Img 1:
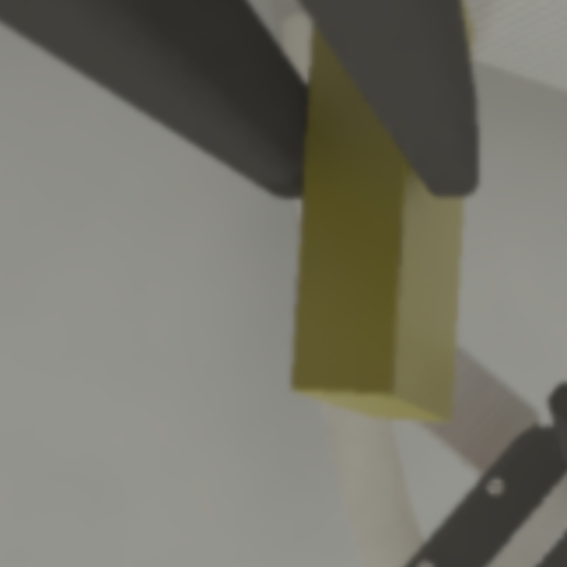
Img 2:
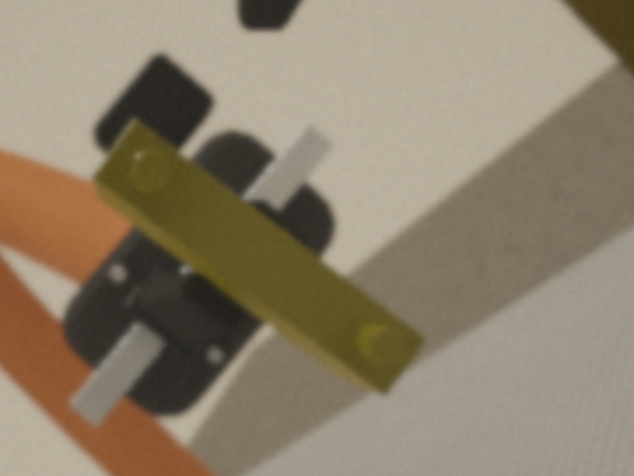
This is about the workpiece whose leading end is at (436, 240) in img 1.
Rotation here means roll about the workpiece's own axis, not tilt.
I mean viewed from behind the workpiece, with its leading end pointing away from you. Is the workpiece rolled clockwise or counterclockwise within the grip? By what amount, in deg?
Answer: 4° clockwise
